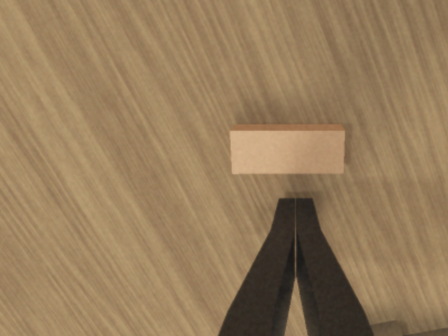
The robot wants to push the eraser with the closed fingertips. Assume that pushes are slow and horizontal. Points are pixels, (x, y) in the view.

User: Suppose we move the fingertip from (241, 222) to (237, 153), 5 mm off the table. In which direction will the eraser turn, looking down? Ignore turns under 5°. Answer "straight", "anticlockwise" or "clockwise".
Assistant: clockwise
